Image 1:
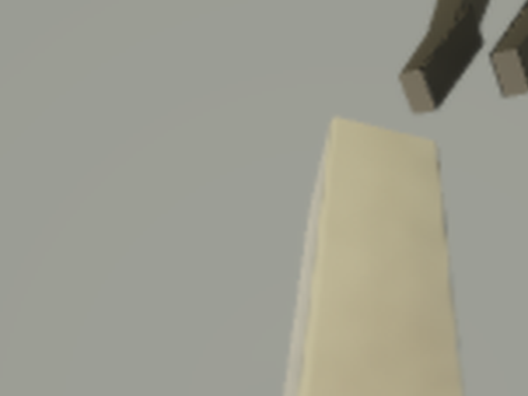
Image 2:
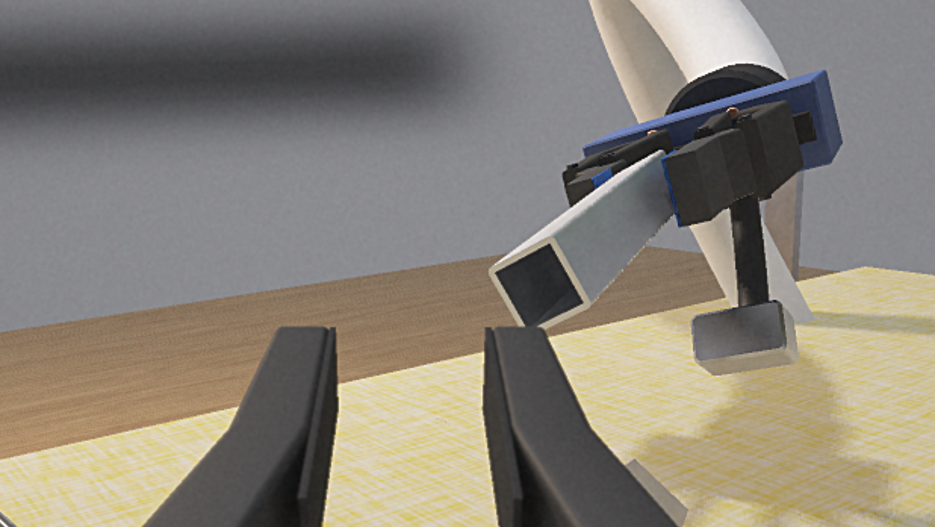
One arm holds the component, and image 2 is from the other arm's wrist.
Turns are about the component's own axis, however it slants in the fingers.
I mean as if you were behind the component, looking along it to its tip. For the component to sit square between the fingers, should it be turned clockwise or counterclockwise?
counterclockwise
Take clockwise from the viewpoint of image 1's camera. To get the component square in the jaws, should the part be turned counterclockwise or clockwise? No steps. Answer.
counterclockwise
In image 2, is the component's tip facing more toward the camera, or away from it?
toward
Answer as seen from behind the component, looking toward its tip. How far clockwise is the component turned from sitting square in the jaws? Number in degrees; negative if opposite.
14
